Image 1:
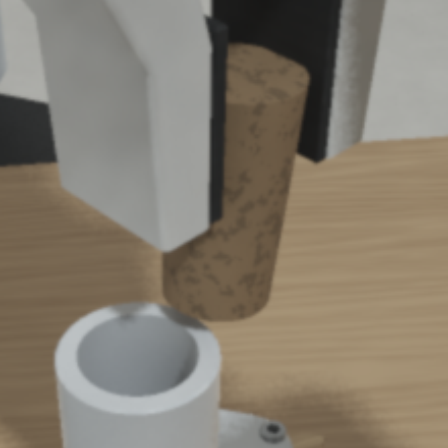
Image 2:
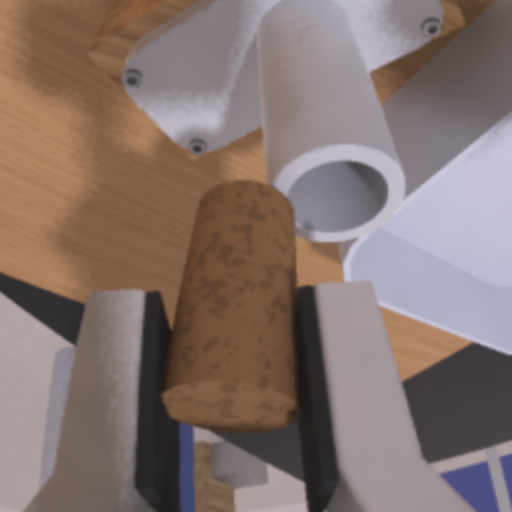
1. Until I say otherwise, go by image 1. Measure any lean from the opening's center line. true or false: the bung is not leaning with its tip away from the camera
true
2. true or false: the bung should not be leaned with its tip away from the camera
false
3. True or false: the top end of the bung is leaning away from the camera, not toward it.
True
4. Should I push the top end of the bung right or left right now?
Left
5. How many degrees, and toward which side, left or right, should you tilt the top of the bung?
4 degrees, left
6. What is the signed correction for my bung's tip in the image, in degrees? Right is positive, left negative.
4°
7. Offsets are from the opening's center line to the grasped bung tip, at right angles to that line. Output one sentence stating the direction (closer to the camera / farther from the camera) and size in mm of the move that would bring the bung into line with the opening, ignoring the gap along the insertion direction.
Move it 12 mm closer to the camera.
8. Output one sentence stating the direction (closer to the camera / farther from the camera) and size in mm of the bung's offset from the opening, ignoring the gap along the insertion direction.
The bung is 12 mm farther from the camera.
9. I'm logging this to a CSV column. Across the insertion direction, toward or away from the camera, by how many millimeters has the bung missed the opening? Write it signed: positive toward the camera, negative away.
-12
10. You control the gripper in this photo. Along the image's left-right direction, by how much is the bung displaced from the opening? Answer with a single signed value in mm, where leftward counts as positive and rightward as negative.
-12 mm
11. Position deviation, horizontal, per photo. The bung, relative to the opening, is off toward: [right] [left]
Right
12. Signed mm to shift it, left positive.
12 mm
